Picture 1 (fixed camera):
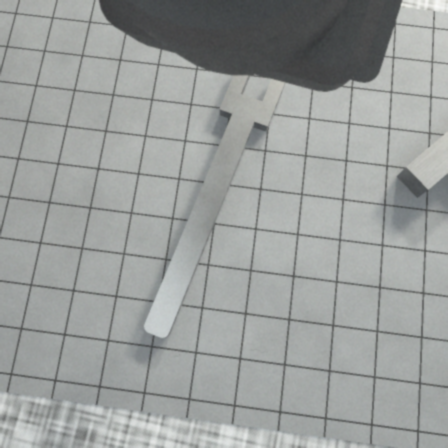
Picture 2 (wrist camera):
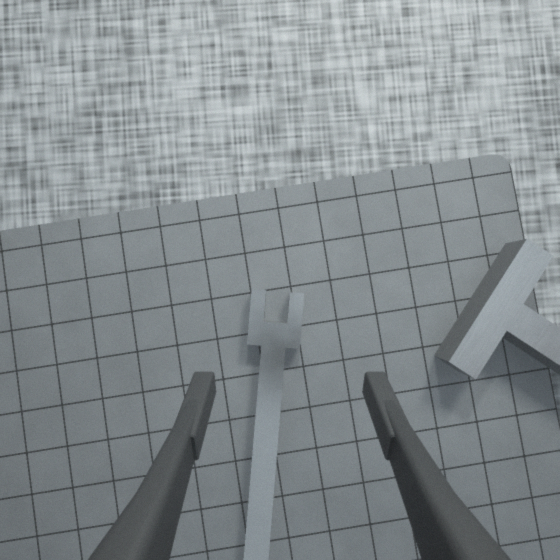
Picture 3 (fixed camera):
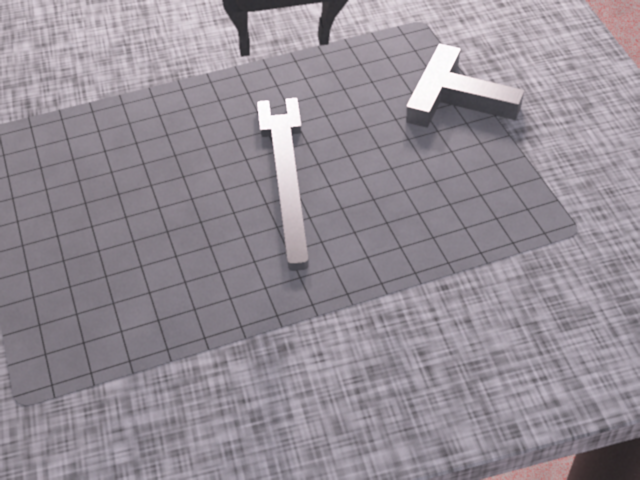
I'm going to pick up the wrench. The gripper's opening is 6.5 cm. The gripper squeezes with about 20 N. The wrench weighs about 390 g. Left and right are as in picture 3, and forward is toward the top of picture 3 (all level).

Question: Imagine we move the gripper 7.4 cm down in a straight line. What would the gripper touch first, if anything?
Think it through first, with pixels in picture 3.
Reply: Path of the gripper's tip: (283, 45) to (287, 106)
Height above the table: 11.0 cm to 3.6 cm
Nothing is in the way.
Answer: Nothing
